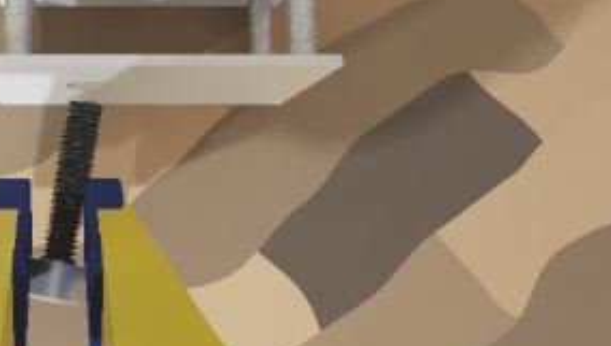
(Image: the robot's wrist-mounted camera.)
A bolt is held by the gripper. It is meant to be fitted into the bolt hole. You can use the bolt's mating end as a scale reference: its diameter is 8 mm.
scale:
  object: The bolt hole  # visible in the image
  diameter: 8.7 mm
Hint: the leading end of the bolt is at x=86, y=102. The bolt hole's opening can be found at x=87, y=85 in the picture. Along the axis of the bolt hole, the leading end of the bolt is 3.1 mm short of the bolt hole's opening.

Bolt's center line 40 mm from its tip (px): x=51, y=299
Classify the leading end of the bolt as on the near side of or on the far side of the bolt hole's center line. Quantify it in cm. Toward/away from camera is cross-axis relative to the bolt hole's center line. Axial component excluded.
Can't tell exactly from this view: somewhere between 0.7 cm to the near side and 0.4 cm to the far side. I'd look again from closer, or from another side.
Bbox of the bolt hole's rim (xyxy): [65, 81, 108, 89]
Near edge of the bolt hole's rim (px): x=87, y=81
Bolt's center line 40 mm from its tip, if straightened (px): x=87, y=302
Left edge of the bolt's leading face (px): x=67, y=99
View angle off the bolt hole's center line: 79 degrees
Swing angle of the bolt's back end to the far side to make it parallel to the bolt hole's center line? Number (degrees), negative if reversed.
2
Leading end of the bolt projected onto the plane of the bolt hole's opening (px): x=86, y=87
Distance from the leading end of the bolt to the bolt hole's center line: 0.2 cm
